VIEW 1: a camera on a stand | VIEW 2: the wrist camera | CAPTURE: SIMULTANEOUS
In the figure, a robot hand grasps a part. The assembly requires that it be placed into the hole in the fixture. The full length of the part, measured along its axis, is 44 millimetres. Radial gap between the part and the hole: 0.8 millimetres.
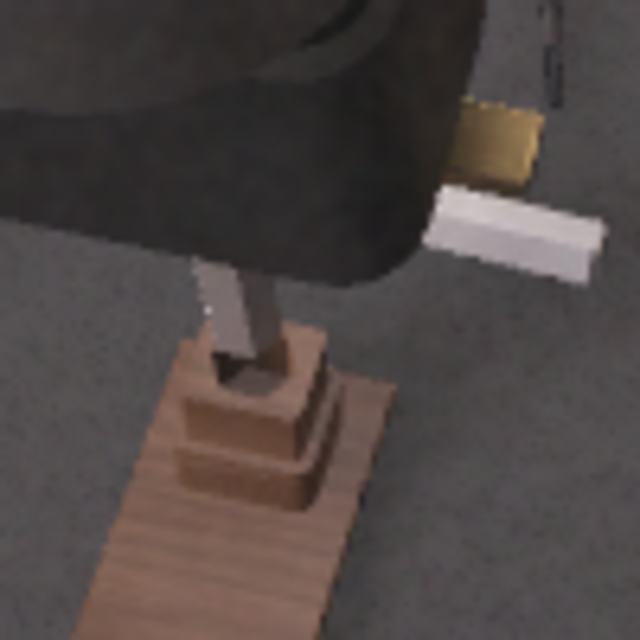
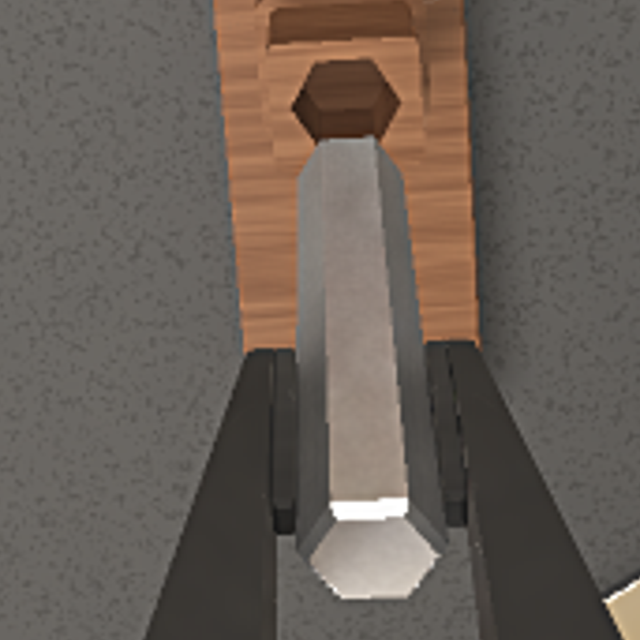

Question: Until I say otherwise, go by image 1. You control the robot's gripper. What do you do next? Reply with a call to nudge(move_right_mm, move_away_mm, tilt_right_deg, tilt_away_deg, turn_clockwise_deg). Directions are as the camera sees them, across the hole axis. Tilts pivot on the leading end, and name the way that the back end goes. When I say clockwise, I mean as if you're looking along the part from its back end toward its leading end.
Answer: nudge(0.8, 1.8, 4, 9, 0)
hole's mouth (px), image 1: [253, 363]
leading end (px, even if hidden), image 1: [245, 326]
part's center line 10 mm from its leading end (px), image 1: [239, 295]
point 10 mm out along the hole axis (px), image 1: [251, 324]
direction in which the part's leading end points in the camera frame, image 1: [0.05, 0.50, 0.86]
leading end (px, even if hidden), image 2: [349, 171]
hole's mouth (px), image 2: [346, 105]
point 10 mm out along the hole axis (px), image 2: [348, 145]
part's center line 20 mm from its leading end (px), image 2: [357, 311]
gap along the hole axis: 12 mm
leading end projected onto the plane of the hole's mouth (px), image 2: [345, 120]
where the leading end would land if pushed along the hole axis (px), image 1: [249, 373]

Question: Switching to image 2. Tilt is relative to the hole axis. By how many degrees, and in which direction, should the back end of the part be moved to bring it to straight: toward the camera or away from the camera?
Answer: 10°, toward the camera
